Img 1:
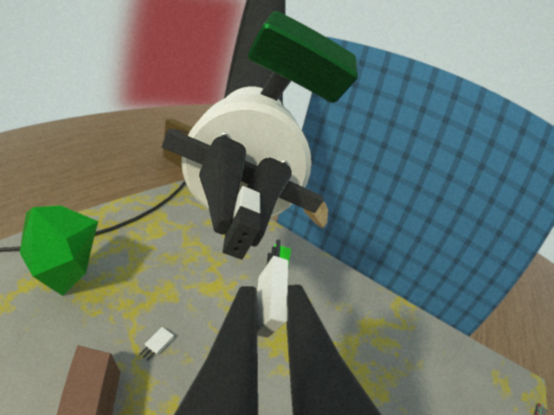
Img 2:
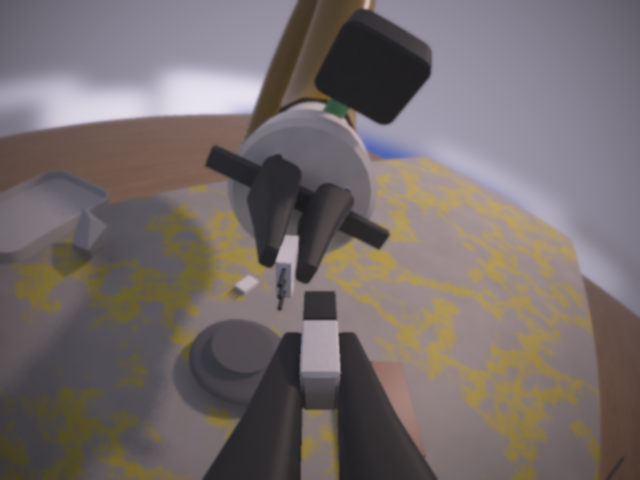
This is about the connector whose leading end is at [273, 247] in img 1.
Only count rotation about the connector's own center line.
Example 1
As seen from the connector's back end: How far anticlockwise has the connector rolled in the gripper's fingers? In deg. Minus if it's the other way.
-25
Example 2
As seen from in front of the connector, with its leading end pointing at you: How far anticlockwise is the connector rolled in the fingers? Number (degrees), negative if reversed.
+25
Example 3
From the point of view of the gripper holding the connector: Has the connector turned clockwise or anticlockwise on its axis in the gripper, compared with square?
clockwise
